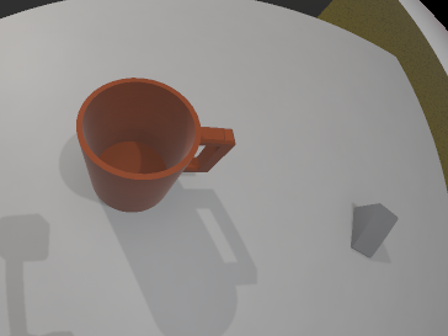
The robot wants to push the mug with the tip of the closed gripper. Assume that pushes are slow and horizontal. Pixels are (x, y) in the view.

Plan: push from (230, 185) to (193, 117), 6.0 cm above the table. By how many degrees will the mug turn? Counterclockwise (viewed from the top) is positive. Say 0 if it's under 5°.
32
